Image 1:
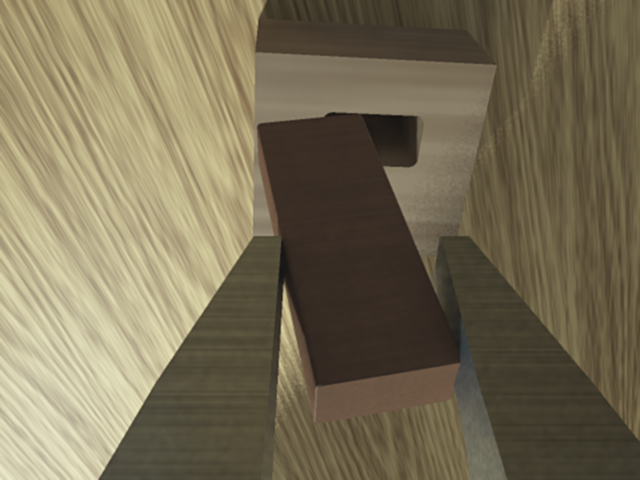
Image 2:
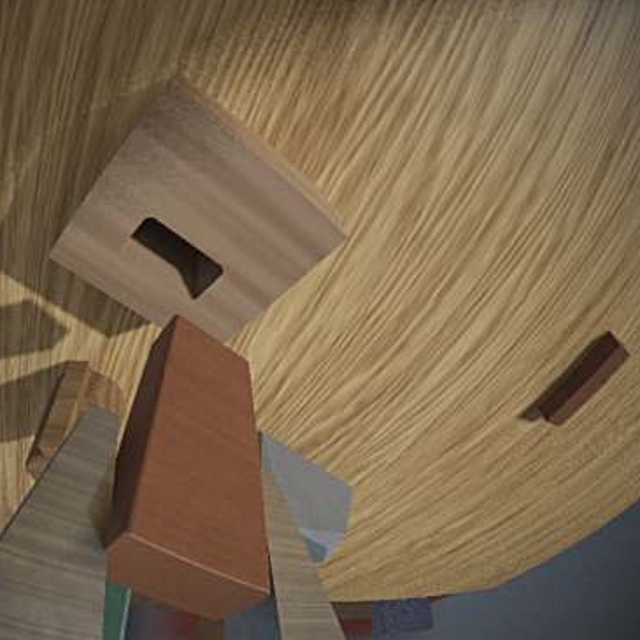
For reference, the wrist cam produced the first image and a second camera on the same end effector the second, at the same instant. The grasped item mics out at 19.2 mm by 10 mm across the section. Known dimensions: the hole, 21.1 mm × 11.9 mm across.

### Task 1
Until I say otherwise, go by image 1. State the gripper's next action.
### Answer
Tilt the grasped item's rear end 5.8° left and 14.6° towards the camera, pivoting on its tip. Turn it 3.9° clockwise, as seen from its rear end. Move the grasped item 11.8 mm right and 9.9 mm away from the camera. Then slide it straight in.
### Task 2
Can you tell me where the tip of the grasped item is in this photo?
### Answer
[309, 139]
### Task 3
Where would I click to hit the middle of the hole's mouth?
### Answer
[371, 140]
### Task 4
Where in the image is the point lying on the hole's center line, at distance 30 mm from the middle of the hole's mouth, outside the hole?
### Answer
[393, 216]
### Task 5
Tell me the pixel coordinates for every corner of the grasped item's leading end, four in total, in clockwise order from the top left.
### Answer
[256, 122], [362, 112], [358, 155], [258, 166]
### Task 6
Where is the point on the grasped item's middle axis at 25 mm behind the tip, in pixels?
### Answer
[340, 238]
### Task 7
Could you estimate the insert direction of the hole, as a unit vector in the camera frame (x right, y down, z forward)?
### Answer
[-0.06, -0.56, 0.83]
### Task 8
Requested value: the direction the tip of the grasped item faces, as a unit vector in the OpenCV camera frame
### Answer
[-0.20, -0.72, 0.66]
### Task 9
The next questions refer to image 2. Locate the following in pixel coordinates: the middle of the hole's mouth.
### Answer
[172, 260]
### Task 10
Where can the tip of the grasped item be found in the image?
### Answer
[200, 355]
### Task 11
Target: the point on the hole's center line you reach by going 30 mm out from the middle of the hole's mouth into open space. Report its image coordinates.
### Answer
[153, 358]
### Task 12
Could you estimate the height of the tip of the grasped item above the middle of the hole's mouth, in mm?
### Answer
14.7
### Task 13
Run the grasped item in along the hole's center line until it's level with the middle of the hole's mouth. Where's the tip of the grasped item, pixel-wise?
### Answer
[203, 311]
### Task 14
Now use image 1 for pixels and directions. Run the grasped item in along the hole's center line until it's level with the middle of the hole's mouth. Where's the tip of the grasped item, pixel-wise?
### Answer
[306, 108]
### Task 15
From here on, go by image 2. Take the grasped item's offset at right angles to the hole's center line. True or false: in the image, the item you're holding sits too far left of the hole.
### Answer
False
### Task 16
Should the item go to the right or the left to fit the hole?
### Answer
It should go to the left.
